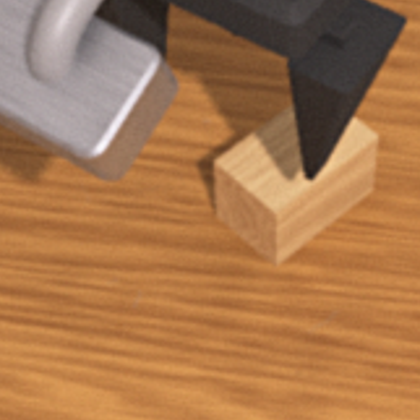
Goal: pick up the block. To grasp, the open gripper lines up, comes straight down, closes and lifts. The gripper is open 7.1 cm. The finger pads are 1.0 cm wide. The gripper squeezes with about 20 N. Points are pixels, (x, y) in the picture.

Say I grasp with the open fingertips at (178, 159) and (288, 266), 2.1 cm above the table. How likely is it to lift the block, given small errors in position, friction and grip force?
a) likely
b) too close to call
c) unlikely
b
